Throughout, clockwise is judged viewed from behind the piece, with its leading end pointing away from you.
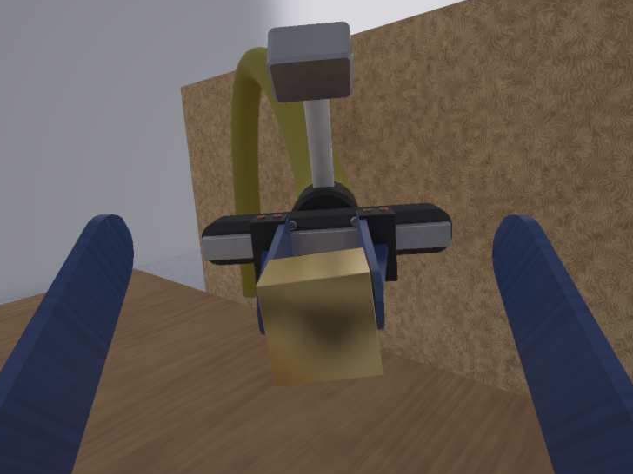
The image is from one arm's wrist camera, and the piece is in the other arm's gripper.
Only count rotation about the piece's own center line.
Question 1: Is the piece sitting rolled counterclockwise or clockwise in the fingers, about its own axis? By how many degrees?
Clockwise, 4.4°
